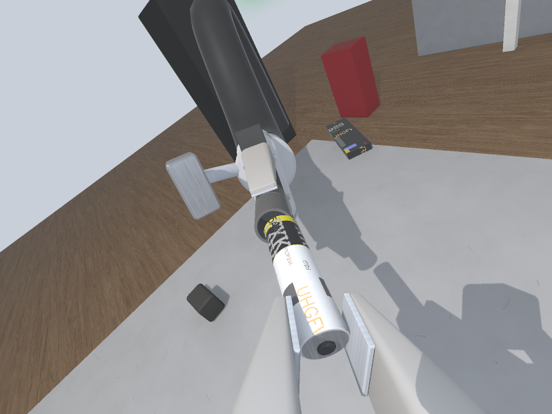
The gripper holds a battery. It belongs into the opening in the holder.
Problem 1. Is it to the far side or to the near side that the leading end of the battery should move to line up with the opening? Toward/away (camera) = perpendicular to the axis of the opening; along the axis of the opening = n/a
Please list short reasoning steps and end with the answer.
Tip at (280, 228), opening at (274, 226)
Gap along the axis ≈ 14.9 mm
Pushed straight in, it lands at (278, 215)
Its miss has a component of 10.2 px to the near side
Scale that way ≈ 1.96 px/mm
Offset = 10.2 / 1.96 = 5.2 mm
Final answer: Far side
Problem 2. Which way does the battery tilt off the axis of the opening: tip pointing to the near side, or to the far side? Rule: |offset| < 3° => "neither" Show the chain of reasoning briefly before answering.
Tip at (280, 228)
50 mm back along its center line: (325, 345)
If it were straight, that would be at (296, 315)
The difference has a component of 41.7 px to the far side
At about 3.14 px/mm, that's 41.7 / 3.14 = 13.3 mm
Its back end leans asin(13.3 / 50) = 15° that way, so its tip points to the near side
Final answer: Near side
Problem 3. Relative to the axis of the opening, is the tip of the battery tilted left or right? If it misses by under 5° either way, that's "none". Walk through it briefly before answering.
Tip at (280, 228)
50 mm back along its center line: (325, 345)
If it were straight, that would be at (296, 315)
The difference has a component of 26.0 px right
At about 4.03 px/mm, that's 26.0 / 4.03 = 6.5 mm
Its back end leans asin(6.5 / 50) = 7° that way, so its tip points left
Final answer: Left
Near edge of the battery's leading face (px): (279, 215)
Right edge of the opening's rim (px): (290, 224)
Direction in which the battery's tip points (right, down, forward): [-0.22, -0.54, 0.81]
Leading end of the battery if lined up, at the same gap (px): (275, 240)
